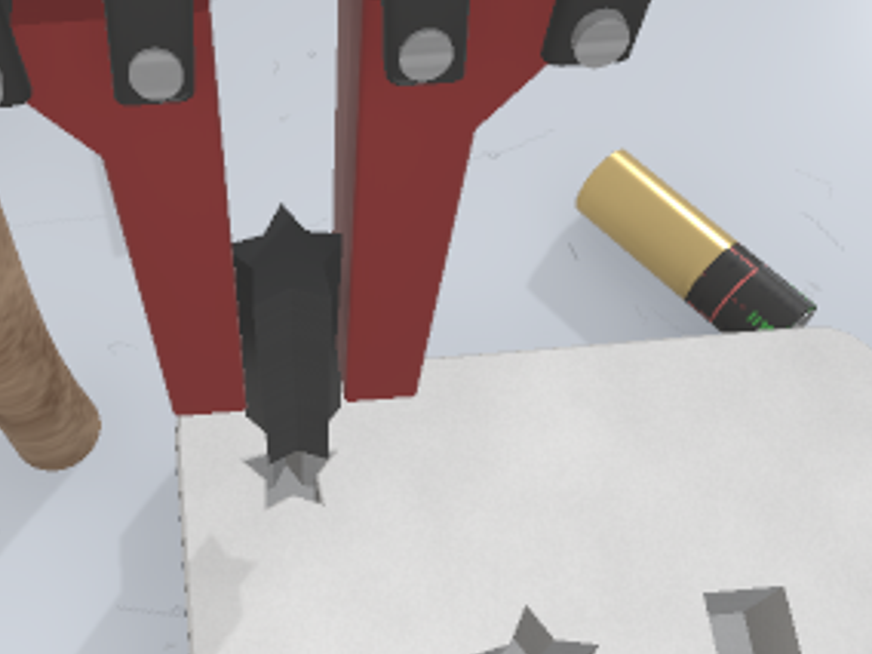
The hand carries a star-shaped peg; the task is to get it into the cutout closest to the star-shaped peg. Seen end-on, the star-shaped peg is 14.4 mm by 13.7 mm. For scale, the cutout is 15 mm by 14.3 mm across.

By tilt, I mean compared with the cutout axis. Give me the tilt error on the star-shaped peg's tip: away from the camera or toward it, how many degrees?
Toward the camera, 2°
